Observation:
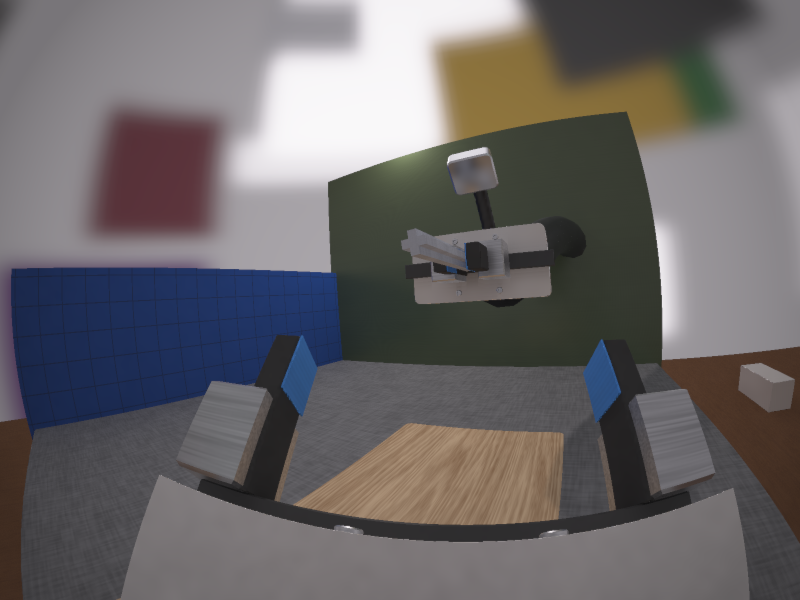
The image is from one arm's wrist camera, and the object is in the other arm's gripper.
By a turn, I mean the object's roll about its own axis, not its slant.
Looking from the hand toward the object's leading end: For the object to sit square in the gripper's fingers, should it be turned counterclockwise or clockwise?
counterclockwise
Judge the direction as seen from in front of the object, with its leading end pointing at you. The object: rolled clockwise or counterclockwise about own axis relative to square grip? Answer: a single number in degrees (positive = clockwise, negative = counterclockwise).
-6
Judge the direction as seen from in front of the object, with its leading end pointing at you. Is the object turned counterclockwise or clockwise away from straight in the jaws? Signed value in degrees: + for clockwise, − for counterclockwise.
-6
